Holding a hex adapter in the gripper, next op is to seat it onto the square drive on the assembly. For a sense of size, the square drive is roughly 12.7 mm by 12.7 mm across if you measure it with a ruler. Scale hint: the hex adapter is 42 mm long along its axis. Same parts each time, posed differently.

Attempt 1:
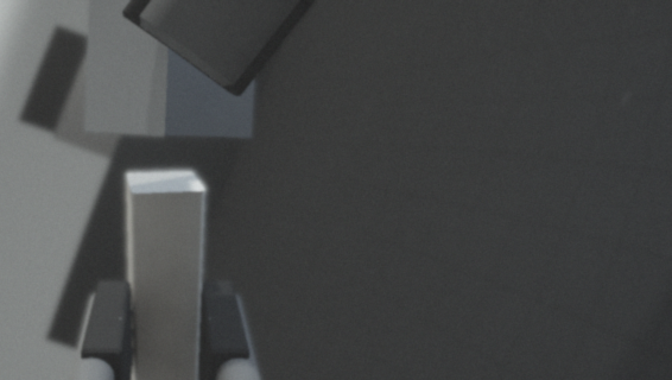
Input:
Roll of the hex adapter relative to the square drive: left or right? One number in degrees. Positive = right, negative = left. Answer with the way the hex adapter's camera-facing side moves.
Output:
-12
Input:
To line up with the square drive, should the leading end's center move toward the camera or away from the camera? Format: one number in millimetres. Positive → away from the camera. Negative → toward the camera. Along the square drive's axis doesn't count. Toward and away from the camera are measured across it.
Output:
5
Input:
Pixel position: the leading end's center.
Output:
(169,133)
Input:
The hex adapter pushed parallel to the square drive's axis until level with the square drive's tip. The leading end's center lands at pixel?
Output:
(169,190)

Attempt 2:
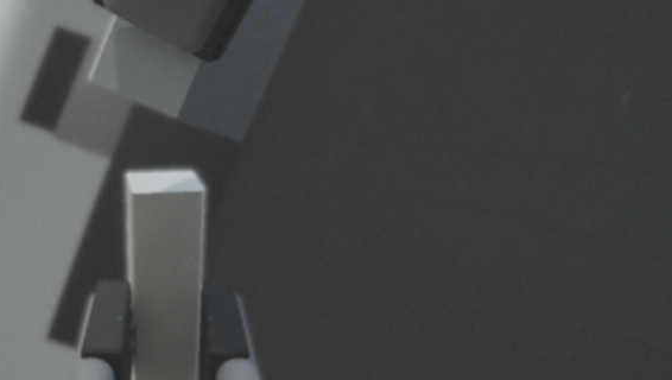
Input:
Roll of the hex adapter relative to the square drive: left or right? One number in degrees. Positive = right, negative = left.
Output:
0
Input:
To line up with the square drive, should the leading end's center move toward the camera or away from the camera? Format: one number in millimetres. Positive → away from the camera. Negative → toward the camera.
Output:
4
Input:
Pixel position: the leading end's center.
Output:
(160,109)
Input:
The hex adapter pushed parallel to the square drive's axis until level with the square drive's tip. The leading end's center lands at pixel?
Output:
(160,187)

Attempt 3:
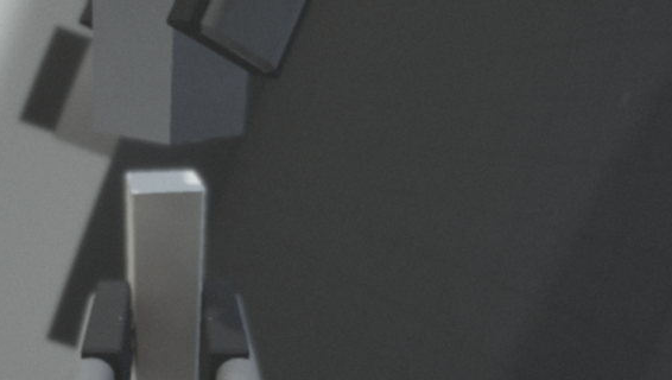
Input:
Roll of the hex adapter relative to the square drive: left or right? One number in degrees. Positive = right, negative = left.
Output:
-8
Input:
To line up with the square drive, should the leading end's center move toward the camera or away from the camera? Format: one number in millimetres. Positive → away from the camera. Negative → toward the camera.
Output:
-5
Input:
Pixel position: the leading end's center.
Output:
(168,121)
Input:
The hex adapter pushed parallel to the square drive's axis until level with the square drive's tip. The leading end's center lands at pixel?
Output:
(167,172)

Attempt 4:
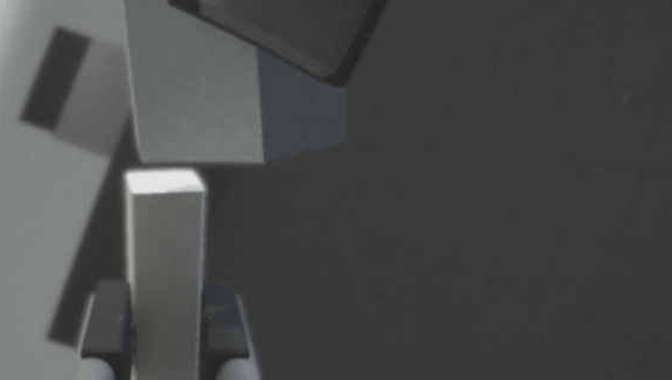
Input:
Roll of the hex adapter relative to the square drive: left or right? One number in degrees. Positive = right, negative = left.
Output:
-3
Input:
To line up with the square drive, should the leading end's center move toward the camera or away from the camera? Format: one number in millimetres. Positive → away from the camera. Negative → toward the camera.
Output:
23
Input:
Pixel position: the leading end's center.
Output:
(235,142)
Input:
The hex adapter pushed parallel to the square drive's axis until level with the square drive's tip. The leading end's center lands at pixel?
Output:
(230,231)

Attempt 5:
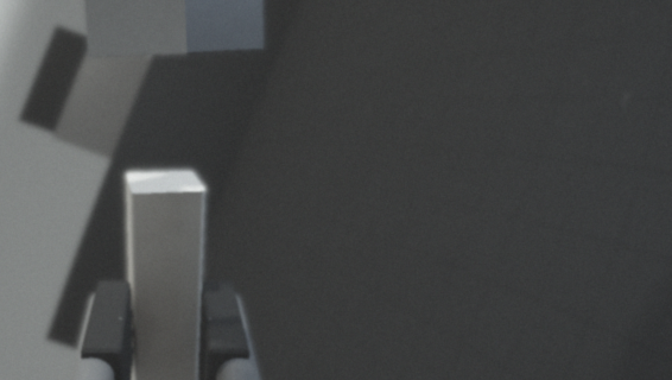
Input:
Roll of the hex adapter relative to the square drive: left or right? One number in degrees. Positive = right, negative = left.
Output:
0
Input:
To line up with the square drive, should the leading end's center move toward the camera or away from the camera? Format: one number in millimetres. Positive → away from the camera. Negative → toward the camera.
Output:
7
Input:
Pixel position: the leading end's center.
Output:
(170,51)
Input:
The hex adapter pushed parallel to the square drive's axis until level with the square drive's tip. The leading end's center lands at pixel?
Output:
(168,193)

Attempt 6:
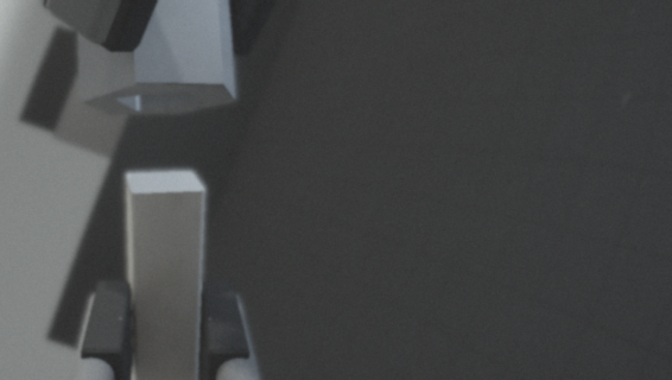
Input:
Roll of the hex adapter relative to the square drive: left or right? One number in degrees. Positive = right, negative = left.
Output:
-23
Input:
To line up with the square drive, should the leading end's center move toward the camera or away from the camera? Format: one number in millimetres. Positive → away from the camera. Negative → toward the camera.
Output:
-6
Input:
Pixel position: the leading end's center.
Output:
(160,101)
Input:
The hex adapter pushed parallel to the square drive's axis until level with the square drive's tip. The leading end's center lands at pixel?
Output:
(160,172)

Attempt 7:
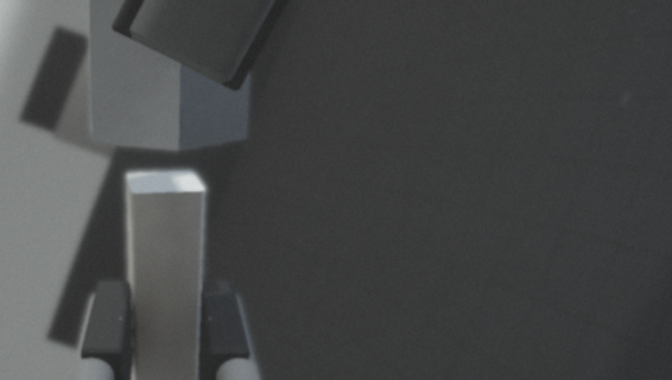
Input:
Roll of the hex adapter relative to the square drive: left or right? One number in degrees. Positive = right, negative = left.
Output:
0
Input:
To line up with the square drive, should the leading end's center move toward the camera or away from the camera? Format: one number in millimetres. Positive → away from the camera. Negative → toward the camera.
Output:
0
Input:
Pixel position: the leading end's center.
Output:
(164,132)
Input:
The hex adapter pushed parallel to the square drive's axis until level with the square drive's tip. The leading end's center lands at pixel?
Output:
(164,181)

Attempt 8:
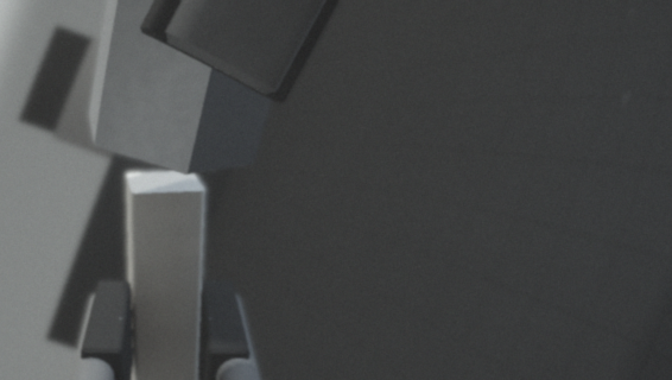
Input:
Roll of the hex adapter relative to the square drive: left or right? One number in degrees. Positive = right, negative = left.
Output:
3
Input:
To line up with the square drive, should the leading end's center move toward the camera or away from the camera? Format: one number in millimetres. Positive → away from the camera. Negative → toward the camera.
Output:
6
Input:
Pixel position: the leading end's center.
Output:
(167,138)
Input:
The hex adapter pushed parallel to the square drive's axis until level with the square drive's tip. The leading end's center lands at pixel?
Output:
(167,190)
